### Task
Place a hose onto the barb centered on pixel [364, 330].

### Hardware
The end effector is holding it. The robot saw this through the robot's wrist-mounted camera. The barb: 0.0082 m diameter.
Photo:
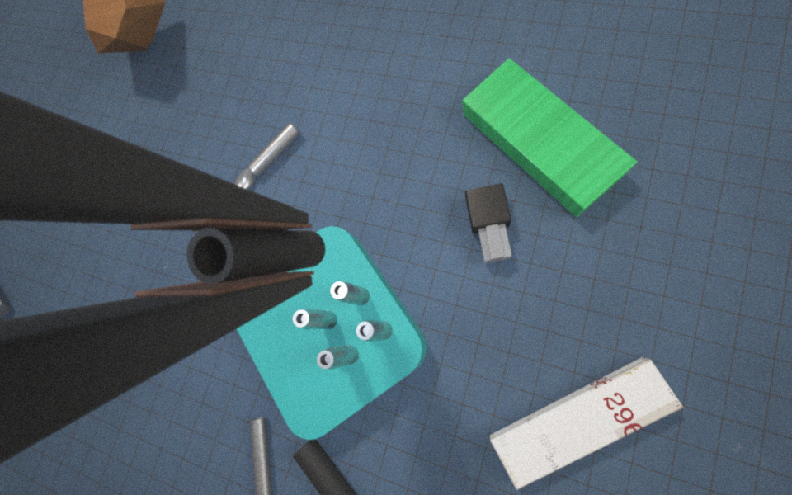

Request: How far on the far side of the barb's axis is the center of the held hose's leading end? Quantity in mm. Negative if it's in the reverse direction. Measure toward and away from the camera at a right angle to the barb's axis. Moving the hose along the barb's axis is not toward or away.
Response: +17.1

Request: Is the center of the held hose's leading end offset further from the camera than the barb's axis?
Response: yes

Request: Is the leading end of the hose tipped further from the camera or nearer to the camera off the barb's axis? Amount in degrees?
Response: nearer, 1°

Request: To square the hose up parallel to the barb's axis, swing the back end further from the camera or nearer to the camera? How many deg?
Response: nearer, 1°

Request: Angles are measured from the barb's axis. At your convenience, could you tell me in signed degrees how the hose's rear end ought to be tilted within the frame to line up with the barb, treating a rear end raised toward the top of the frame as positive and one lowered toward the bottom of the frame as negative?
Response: +14°

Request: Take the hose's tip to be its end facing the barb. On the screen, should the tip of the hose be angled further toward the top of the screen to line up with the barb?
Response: No

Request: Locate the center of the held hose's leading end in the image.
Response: x=309, y=249

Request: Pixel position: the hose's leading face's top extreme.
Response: x=312, y=230

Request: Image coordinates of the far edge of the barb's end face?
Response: x=356, y=328

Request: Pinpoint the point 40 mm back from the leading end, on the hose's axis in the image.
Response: x=220, y=255

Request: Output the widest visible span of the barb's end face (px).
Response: 18 px

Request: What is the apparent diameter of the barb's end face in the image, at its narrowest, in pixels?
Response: 17 px

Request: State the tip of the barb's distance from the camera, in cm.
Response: 14.5 cm

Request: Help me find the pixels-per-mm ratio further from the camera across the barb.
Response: 2.7

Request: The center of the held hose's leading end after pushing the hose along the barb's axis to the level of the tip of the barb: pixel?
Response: x=337, y=262

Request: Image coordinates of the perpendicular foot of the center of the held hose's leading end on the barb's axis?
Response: x=340, y=331

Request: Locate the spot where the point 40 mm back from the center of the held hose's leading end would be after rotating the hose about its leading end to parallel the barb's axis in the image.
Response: x=232, y=213
